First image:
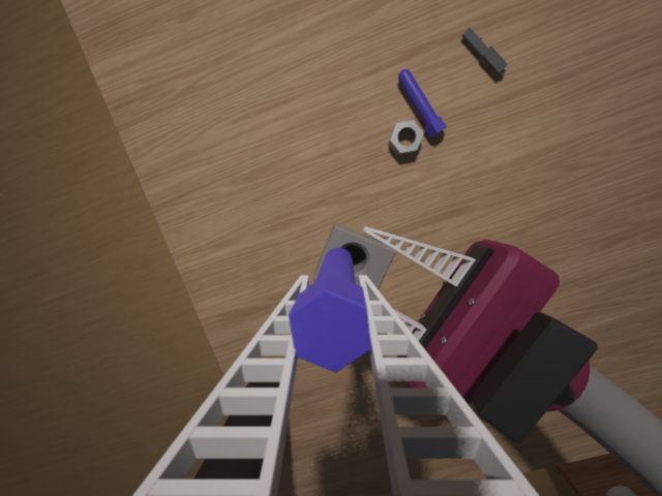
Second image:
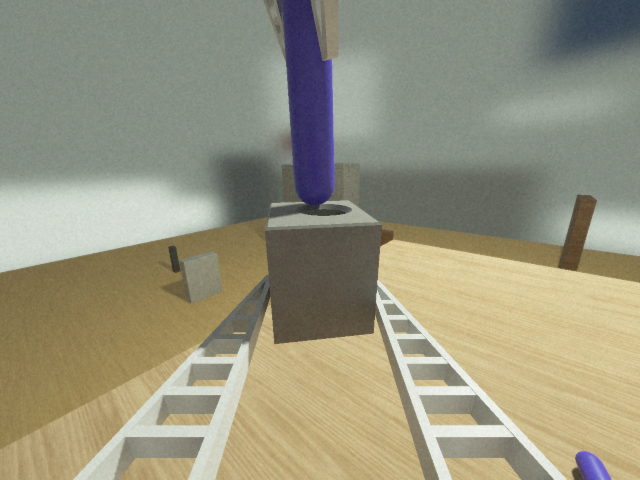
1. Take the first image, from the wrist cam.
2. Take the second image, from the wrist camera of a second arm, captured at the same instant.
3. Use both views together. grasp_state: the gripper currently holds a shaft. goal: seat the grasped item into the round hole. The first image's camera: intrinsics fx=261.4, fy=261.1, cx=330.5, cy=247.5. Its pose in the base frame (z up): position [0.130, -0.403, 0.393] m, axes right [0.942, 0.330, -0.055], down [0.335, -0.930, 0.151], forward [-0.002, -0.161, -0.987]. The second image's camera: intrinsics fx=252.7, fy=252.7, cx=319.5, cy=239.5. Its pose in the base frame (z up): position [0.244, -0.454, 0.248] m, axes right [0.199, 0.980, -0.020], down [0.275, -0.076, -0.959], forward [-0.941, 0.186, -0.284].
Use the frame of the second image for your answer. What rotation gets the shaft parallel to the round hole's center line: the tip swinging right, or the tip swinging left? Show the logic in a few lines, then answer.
Tip at [315, 204]
50 mm back along its center line: [309, 72]
If it were straight, that would be at [313, 71]
The difference has a component of 4.2 px left
At about 2.68 px/mm, that's 4.2 / 2.68 = 1.6 mm
Its tail end leans asin(1.6 / 50) = 2° that way, so its tip points right
Final answer: left
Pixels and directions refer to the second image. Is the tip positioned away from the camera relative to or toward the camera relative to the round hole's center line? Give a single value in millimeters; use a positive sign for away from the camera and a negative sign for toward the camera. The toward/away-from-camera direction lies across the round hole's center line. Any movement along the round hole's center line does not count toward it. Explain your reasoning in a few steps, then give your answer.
The second image: tip at [315, 204], round hole at [324, 209]
The first image: tip at [338, 258], round hole at [352, 260]
Let g be the gap along the axis, d the offset away from the second image's camera, and s the offset to the right in the second image
s ≈ -3.7 mm
In the second image it looks 1.9 mm out along the axis: 0.98 g + 0.21 d = 1.9
In the first image it looks -3.6 mm out along the axis: 0.22 g - 0.75 d - 0.63 s = -3.6
Solving: g = 0.2 mm, d = 8.0 mm
Final answer: 8.0
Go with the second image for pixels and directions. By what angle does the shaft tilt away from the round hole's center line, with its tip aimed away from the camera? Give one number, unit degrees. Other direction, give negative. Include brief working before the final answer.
If it were straight, the shaft would be seen about 79° from end-on
It's seen about 81° from end-on
Its tail end leans 81 - 79 = 2° away from the camera, so its tip points toward the camera
Final answer: -2
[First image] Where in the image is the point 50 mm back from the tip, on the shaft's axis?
[335, 282]
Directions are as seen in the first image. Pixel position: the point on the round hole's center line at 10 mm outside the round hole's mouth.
[353, 263]
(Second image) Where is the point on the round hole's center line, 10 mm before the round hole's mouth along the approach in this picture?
[324, 184]
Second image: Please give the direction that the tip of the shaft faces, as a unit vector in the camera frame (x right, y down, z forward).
[0.04, 0.95, 0.30]
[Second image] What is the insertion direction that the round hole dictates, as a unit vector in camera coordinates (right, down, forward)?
[0.01, 0.94, 0.33]
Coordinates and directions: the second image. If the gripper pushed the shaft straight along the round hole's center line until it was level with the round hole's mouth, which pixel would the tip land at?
[315, 205]
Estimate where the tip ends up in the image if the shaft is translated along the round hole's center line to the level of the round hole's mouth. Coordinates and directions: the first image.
[338, 258]
